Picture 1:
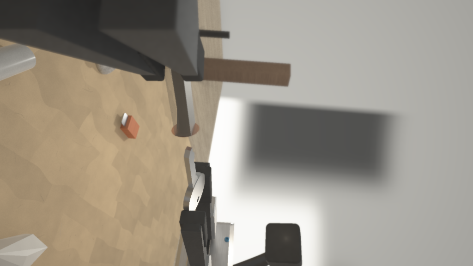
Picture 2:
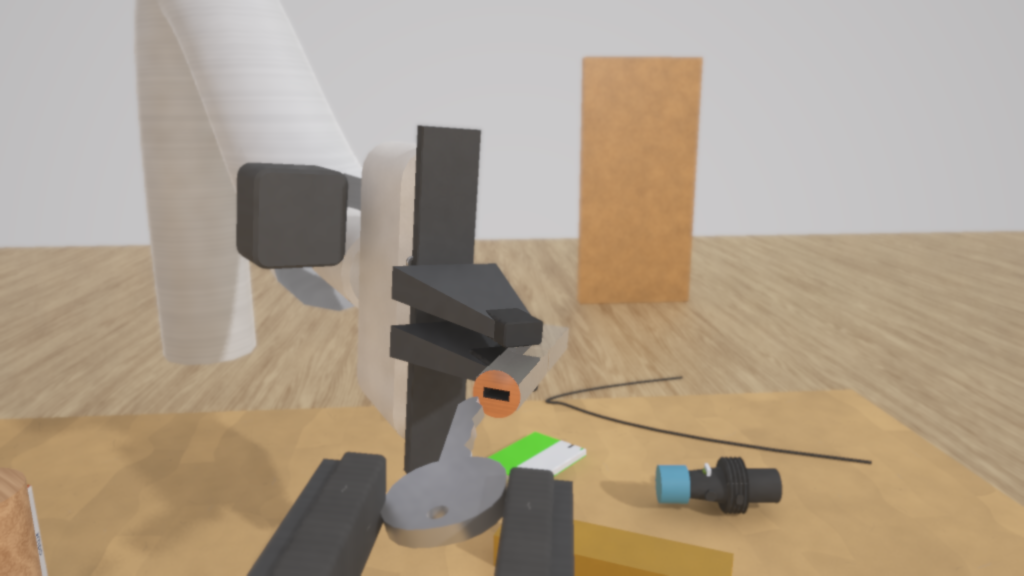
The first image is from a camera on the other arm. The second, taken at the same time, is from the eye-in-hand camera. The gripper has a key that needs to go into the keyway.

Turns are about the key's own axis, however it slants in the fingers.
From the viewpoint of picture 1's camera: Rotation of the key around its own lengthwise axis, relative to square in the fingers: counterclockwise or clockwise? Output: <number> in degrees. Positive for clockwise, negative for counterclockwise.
15.0
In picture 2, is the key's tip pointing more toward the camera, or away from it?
away
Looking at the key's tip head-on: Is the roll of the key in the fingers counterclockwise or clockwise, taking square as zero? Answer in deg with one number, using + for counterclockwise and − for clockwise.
-15.0
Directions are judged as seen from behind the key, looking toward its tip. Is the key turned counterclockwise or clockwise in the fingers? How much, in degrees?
counterclockwise, 15.0°
